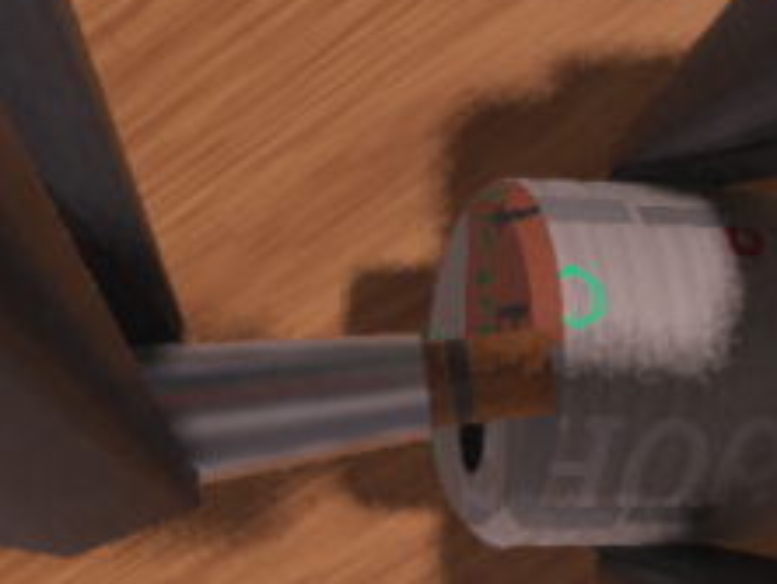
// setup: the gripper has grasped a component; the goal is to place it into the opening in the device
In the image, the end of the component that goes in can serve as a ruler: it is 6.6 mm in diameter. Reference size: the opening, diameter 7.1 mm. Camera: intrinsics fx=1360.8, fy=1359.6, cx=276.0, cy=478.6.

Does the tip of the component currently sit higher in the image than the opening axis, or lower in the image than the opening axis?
higher

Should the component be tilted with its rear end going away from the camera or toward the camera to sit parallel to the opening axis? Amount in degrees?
toward, 15°

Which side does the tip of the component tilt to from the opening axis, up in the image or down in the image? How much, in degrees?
up, 7°

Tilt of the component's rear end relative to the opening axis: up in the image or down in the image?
down

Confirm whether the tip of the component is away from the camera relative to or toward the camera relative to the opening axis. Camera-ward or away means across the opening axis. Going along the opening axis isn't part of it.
toward

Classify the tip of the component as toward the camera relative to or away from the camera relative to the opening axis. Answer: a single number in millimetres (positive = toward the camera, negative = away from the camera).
20.9

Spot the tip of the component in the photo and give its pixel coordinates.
(547, 370)

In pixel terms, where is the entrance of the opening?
(471, 434)

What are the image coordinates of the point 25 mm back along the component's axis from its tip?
(223, 410)

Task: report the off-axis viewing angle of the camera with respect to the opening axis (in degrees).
71°

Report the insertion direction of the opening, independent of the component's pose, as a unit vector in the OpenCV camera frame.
[0.98, 0.00, 0.18]

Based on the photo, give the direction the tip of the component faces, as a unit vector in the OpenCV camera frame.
[0.99, -0.12, -0.08]

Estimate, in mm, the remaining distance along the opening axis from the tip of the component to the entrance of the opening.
1.0 mm

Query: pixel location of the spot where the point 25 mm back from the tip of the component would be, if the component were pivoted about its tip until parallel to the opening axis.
(222, 366)

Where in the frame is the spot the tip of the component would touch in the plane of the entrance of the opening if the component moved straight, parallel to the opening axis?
(560, 370)
